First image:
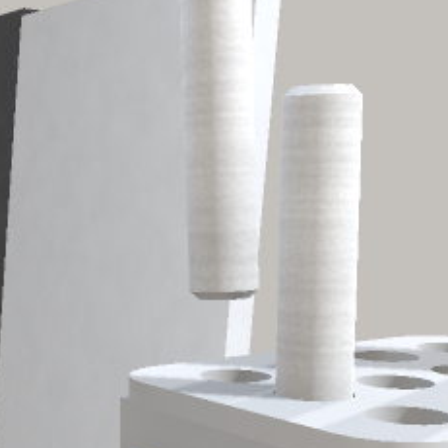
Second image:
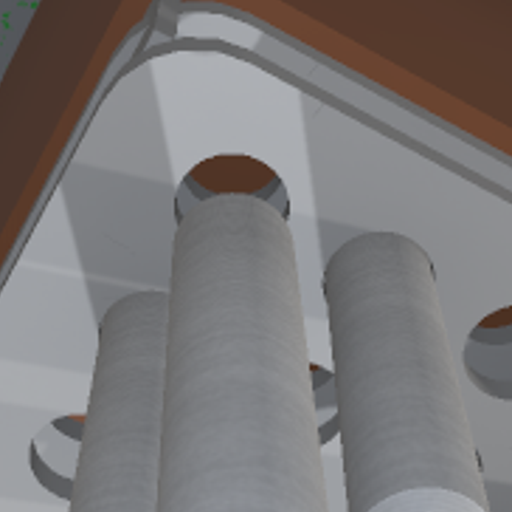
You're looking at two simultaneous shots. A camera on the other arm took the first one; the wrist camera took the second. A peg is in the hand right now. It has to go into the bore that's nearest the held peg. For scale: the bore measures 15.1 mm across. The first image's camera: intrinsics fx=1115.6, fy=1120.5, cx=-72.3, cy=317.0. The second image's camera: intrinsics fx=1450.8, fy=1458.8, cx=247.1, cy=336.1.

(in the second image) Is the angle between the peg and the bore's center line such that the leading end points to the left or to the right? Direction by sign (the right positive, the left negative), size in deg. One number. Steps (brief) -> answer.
Leading end at (233,244)
50 mm back along its center line: (240,463)
If it were straight, that would be at (228,489)
The difference has a component of 11.4 px to the right
At about 11.23 px/mm, that's 11.4 / 11.23 = 1.0 mm
Its tail end leans asin(1.0 / 50) = 1° that way, so its leading end points to the left
Answer: -1
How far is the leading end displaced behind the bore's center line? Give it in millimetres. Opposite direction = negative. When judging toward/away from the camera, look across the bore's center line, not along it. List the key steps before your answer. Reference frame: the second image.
The second image: leading end at (233,244), bore at (231,207)
The first image: leading end at (224,298), bore at (234,375)
Let g be the gap along the axis, d the offset away from the second image's camera, and s the offset to the right in the second image
s ≈ 0.3 mm
In the second image it looks 4.3 mm out along the axis: 0.41 g + 0.91 d = 4.3
In the first image it looks 16.4 mm out along the axis: 0.98 g - 0.06 d + 0.17 s = 16.4
Solving: g = 16.5 mm, d = -2.7 mm
Answer: -2.7
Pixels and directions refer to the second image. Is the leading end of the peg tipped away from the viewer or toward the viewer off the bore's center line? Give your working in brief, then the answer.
If it were straight, the peg would be seen about 26° from end-on
It's seen about 23° from end-on
Its tail end leans 26 - 23 = 3° toward the viewer, so its leading end points away from the viewer
Answer: Away
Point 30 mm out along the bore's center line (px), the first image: (237,234)
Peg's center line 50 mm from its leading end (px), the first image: (217,59)
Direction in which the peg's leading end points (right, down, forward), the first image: [0.05, 0.99, 0.08]
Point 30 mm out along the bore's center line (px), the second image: (229,319)
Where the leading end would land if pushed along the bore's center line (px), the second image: (234,188)
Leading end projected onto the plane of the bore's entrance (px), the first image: (222,374)
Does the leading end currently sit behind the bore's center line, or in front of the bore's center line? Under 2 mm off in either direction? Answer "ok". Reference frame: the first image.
ok
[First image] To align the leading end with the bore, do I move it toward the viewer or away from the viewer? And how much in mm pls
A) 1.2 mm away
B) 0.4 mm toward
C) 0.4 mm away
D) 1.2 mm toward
D
